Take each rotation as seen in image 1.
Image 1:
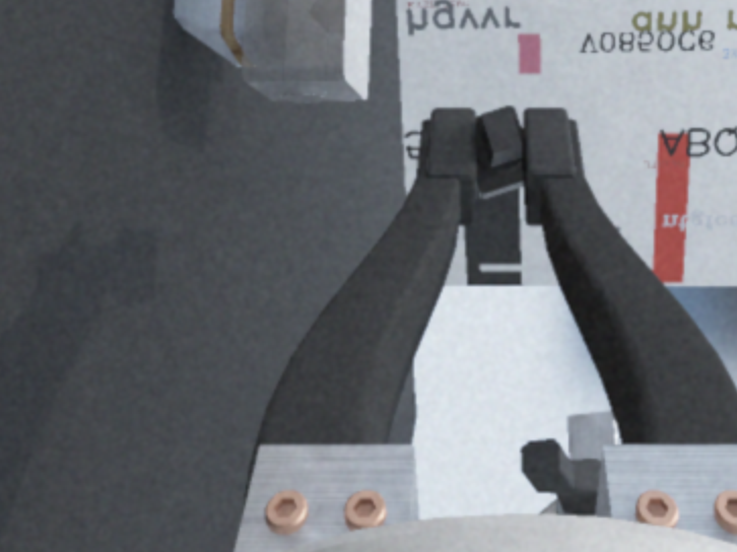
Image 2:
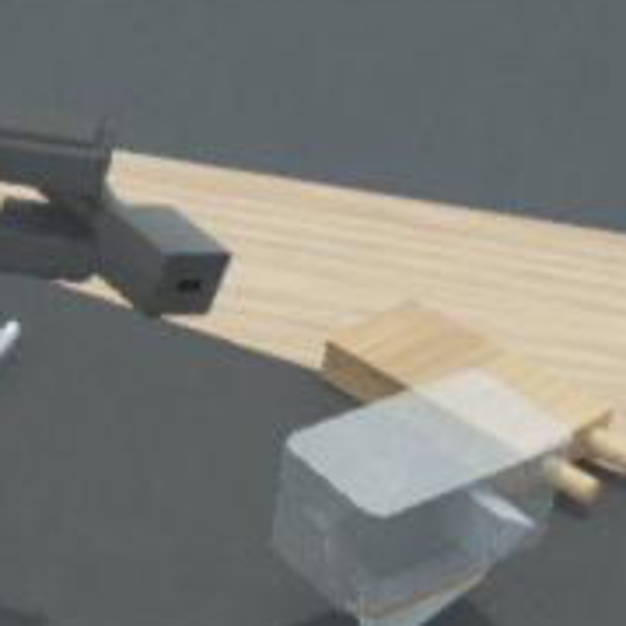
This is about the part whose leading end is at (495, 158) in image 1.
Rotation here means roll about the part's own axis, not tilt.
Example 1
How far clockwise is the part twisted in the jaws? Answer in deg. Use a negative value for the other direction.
-18

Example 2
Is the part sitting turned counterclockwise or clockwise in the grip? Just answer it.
Counterclockwise
